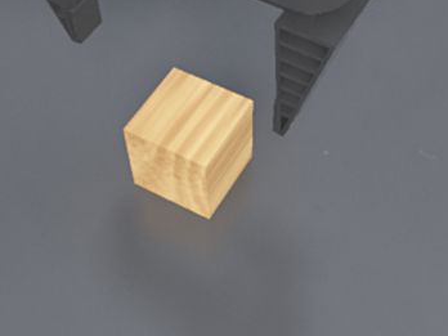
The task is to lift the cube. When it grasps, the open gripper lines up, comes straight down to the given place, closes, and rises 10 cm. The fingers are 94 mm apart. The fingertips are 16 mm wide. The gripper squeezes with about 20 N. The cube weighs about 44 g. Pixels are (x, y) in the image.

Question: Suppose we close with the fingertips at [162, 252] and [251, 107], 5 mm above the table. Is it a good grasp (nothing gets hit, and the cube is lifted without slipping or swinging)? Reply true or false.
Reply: true
